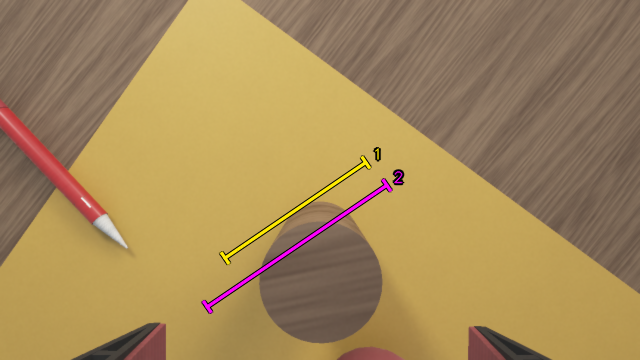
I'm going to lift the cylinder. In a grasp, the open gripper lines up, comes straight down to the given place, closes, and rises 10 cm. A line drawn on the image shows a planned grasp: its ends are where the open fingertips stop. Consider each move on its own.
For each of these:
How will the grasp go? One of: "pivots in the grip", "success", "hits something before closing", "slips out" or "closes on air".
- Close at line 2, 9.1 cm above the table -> closes on air
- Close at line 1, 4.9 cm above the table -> slips out
